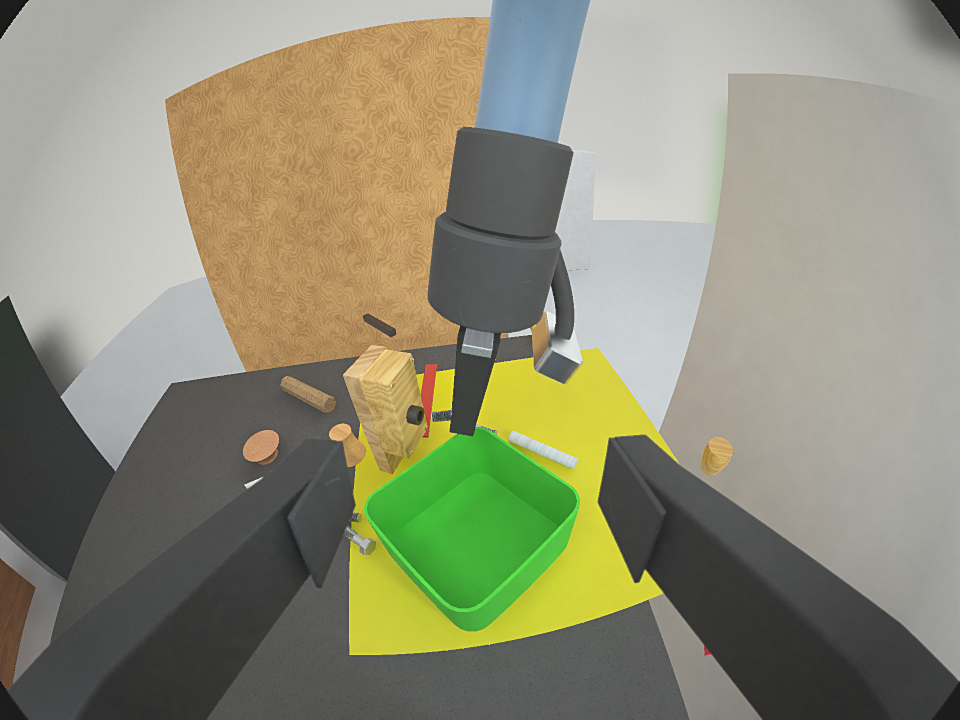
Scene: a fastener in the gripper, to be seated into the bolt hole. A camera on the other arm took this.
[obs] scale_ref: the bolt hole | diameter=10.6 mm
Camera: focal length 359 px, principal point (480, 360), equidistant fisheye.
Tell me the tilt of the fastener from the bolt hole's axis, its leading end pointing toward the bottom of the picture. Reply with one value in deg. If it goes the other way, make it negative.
17
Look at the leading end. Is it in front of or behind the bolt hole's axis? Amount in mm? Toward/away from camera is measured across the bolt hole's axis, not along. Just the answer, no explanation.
behind, 1.5 mm
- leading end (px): (433, 416)
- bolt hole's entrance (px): (419, 416)
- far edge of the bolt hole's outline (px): (422, 416)
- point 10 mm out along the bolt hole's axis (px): (429, 418)
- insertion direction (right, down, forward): [-0.95, -0.14, 0.29]
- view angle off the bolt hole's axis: 65°
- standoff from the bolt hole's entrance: 12.3 mm
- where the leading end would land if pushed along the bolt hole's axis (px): (421, 414)
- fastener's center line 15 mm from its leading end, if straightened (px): (448, 420)
